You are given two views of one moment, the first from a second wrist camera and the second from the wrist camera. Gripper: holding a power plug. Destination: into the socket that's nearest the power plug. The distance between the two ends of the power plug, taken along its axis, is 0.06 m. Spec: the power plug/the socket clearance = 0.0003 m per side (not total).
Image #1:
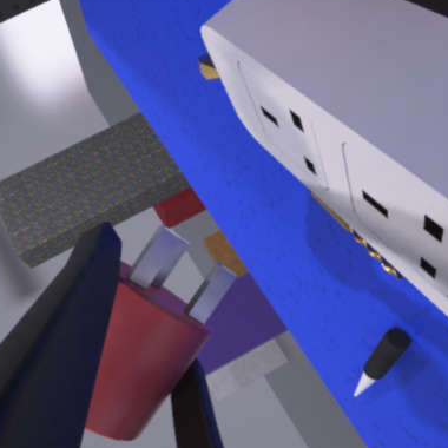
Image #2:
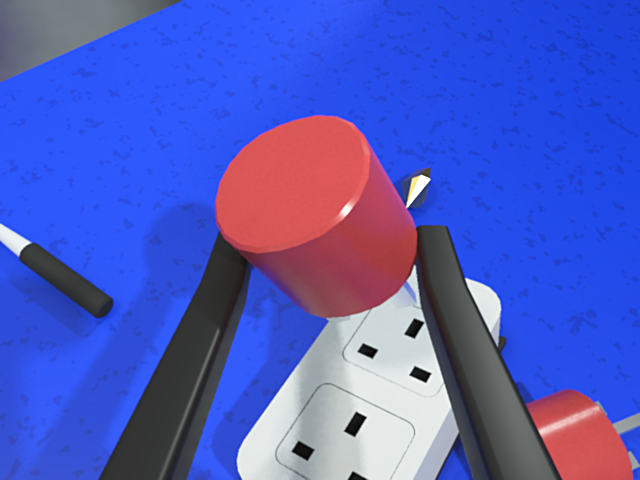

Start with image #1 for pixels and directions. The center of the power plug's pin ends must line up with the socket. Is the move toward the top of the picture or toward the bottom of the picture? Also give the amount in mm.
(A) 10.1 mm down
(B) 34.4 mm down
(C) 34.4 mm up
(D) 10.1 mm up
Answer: D

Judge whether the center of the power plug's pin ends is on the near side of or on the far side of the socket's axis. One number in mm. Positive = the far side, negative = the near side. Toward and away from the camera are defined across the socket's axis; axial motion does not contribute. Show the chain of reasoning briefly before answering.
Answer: Image #1: leading end at (189, 242), socket at (284, 128)
Image #2: leading end at (371, 283), socket at (405, 343)
Let g be the gap along the axis, d the offset away from image #1's camera, and s the offset downward in image #1
s ≈ 10.1 mm
In image #1 it looks 42.1 mm out along the axis: 0.97 g + 0.25 d - 0.01 s = 42.1
In image #2 it looks 19.9 mm out along the axis: 0.55 g + 0.78 d - 0.29 s = 19.9
Solving: g = 44.0 mm, d = -1.7 mm
Final answer: -1.7

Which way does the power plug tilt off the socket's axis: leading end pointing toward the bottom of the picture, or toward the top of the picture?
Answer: up

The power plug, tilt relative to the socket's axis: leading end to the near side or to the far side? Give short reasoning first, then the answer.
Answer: If it were straight, the power plug would be seen about 94° from end-on
It's seen about 90° from end-on
Its rear end leans 94 - 90 = 4° to the near side, so its leading end points to the far side
Final answer: far side

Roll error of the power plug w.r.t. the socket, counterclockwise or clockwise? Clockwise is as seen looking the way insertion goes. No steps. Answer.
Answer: counterclockwise

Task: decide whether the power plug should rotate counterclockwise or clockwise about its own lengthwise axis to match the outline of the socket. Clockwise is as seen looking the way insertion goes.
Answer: clockwise
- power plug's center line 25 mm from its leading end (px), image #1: (145, 307)
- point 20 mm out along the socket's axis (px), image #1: (231, 170)
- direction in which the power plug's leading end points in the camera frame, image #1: [0.56, -0.83, -0.07]
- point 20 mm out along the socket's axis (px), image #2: (401, 311)
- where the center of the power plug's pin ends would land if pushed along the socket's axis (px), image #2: (383, 357)
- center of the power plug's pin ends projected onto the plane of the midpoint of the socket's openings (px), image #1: (306, 153)
